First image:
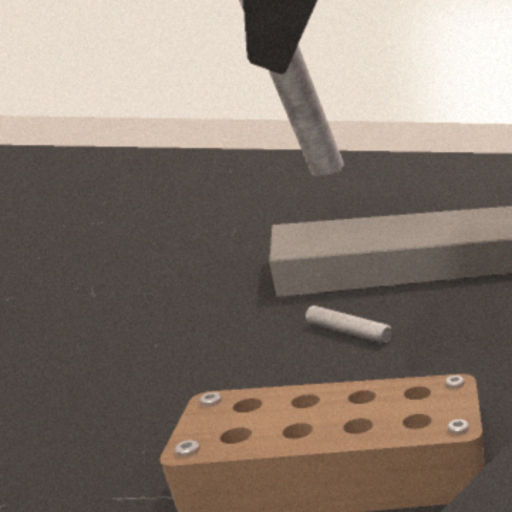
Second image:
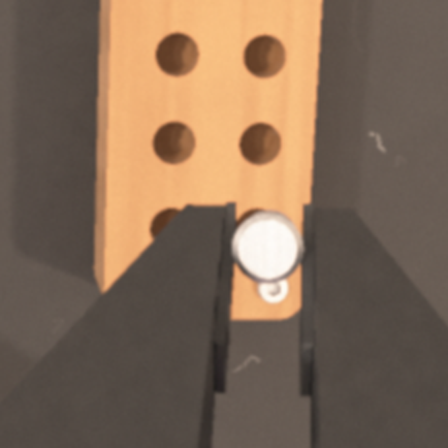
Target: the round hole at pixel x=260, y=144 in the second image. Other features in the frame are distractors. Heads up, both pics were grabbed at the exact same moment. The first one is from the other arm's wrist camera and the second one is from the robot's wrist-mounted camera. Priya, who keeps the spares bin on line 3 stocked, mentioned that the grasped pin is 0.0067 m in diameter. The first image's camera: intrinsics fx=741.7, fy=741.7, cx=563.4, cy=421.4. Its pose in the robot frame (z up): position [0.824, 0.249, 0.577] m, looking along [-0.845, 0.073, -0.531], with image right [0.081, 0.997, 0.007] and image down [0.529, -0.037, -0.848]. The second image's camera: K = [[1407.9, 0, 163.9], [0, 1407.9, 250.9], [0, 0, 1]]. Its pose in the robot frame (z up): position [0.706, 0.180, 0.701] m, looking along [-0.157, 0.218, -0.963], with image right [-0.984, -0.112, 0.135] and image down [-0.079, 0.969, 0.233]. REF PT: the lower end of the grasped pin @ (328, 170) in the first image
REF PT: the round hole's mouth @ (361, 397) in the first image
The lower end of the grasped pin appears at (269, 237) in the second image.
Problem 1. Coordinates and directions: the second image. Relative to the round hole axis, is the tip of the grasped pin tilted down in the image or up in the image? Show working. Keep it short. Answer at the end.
Tip at (269, 237)
30 mm back along its center line: (268, 247)
If it were straight, that would be at (332, 305)
The difference has a component of 57.4 px up in the image
At about 9.85 px/mm, that's 57.4 / 9.85 = 5.8 mm
Its tail end leans asin(5.8 / 30) = 11° that way, so its tip points down in the image
So: down
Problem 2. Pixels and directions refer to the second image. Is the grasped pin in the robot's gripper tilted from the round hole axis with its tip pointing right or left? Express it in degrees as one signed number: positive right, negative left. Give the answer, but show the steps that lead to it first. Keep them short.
Tip at (269, 237)
30 mm back along its center line: (268, 247)
If it were straight, that would be at (332, 305)
The difference has a component of 63.0 px left
At about 9.96 px/mm, that's 63.0 / 9.96 = 6.3 mm
Its tail end leans asin(6.3 / 30) = 12° that way, so its tip points right
So: +12
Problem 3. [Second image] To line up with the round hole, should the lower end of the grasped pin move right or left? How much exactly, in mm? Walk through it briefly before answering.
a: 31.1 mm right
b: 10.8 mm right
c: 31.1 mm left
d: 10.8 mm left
Tip at (269, 237), round hole at (260, 144)
Gap along the axis ≈ 58.6 mm
Pushed straight in, it lands at (193, 155)
Its miss has a component of 66.9 px left
Scale that way ≈ 6.17 px/mm
Offset = 66.9 / 6.17 = 10.8 mm
So: b
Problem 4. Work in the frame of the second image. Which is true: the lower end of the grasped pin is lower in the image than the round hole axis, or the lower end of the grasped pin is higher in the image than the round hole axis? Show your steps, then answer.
Tip at (269, 237), round hole at (260, 144)
Gap along the axis ≈ 58.6 mm
Pushed straight in, it lands at (193, 155)
Its miss has a component of 10.1 px down in the image
Scale that way ≈ 6.2 px/mm
Offset = 10.1 / 6.2 = 1.6 mm
So: lower
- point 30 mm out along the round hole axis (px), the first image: (344, 285)
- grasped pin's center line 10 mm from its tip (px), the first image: (309, 122)
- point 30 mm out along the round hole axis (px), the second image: (303, 178)
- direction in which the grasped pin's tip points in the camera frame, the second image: [0.08, -0.04, 1.00]
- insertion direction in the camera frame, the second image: [-0.14, -0.23, 0.96]
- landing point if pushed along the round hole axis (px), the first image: (367, 418)
